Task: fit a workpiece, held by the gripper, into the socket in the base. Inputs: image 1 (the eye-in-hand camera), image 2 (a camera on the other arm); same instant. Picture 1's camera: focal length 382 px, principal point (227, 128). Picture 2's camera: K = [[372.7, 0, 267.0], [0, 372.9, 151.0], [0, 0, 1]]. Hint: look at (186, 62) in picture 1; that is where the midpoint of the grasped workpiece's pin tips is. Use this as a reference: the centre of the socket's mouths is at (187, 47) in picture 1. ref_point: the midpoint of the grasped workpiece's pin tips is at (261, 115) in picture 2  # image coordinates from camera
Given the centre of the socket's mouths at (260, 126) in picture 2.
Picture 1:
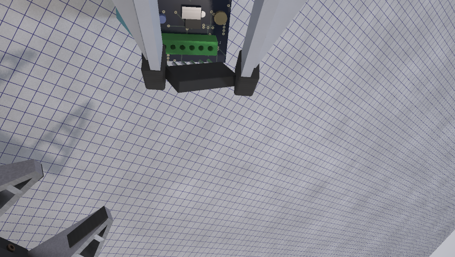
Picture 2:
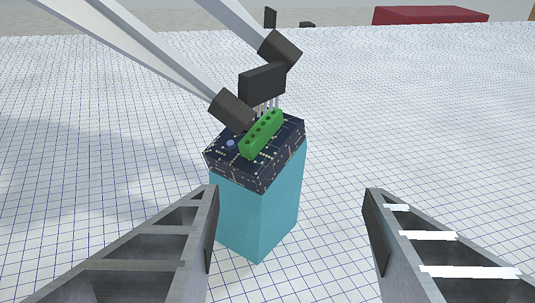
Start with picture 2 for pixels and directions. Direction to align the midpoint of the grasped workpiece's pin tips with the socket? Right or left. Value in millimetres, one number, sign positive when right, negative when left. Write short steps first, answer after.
Leading end at (261, 115), socket at (260, 126)
Gap along the axis ≈ 10.8 mm
Pushed straight in, it lands at (264, 129)
Its miss has a component of 3.8 px right
Scale that way ≈ 1.8 px/mm
Offset = 3.8 / 1.8 = 2.1 mm
So: -2.1
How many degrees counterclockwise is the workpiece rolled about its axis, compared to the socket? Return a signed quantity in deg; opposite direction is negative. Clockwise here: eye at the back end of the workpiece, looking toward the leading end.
-4
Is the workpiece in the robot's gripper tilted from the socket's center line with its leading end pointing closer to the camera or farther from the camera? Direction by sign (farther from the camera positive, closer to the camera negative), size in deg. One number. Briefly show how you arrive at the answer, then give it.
If it were straight, the workpiece would be seen about 47° from end-on
It's seen about 64° from end-on
Its back end leans 64 - 47 = 17° farther from the camera, so its leading end points closer to the camera
So: -17
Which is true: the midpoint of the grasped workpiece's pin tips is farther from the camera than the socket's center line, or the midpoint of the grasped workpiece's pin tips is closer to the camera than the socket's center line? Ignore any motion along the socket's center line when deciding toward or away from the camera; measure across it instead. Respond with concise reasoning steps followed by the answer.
Picture 2: leading end at (261, 115), socket at (260, 126)
Picture 1: leading end at (186, 62), socket at (187, 47)
Let g be the gap along the axis, d the offset away from picture 2's camera, and s the offset to the right in picture 2
s ≈ 2.1 mm
In picture 2 it looks 5.7 mm out along the axis: 0.71 g + 0.7 d = 5.7
In picture 1 it looks 7.4 mm out along the axis: 0.4 g - 0.52 d + 0.75 s = 7.4
Solving: g = 10.8 mm, d = -2.9 mm
So: Closer
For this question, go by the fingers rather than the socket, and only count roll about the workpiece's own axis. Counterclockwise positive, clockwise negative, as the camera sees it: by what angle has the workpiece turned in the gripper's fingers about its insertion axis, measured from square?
-3°
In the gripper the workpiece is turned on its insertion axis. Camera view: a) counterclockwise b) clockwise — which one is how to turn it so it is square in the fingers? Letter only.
a
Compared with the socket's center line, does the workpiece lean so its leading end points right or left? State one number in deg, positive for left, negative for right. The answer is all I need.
+14
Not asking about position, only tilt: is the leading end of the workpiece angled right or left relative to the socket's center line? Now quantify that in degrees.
14° left
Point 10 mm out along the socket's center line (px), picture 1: (188, 55)
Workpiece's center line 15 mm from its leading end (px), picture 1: (199, 74)
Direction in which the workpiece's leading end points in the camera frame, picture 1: [-0.48, -0.53, 0.70]
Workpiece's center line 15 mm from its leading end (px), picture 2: (263, 88)
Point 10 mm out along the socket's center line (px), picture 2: (257, 113)
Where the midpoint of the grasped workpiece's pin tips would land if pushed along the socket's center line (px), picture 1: (185, 53)
